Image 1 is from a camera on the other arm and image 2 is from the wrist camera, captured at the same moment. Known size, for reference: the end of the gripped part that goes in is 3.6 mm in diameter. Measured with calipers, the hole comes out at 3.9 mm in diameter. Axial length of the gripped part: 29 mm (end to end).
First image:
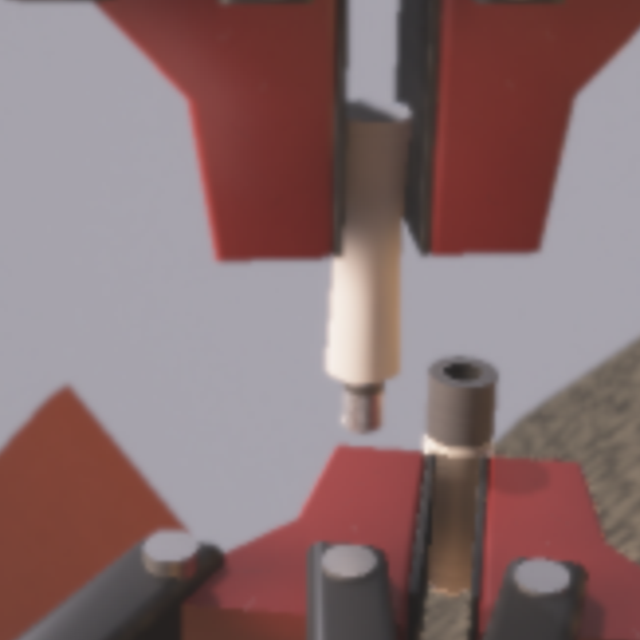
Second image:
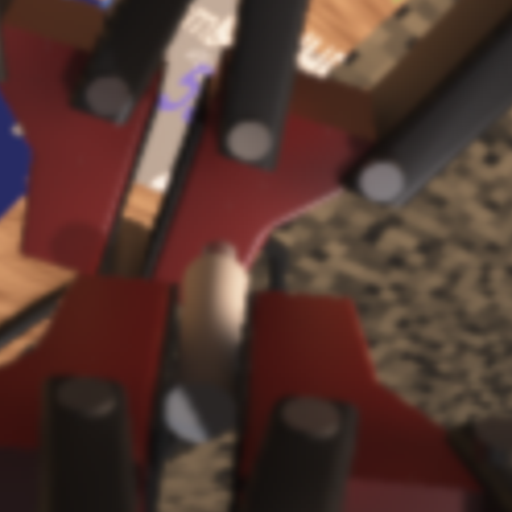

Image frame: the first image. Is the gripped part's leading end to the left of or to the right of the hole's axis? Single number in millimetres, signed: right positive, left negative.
-9
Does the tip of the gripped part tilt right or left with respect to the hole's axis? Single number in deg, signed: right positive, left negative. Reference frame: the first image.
0
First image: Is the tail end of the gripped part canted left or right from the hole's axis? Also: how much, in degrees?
0°
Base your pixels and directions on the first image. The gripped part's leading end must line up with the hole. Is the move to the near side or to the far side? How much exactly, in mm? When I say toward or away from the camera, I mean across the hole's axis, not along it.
16 mm to the far side
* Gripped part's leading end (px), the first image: (362, 424)
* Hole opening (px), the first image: (463, 371)
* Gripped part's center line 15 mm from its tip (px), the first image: (367, 266)
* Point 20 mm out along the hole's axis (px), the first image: (474, 179)
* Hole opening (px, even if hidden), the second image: (104, 342)
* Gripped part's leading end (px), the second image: (218, 254)
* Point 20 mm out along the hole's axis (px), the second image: (79, 451)
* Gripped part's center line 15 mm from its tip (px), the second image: (210, 330)
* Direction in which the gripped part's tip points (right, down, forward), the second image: [0.09, -0.36, 0.93]
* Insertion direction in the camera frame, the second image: [0.09, -0.36, 0.93]
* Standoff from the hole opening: 2 mm
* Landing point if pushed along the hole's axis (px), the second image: (219, 243)
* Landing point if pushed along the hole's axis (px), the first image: (361, 447)
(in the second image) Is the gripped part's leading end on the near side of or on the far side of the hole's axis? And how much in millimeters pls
15 mm to the near side
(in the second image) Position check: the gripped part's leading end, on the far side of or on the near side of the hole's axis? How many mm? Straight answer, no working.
15 mm to the near side
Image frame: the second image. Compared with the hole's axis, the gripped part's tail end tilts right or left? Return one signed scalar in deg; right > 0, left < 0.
0
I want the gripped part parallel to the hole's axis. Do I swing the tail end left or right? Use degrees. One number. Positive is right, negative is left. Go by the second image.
0
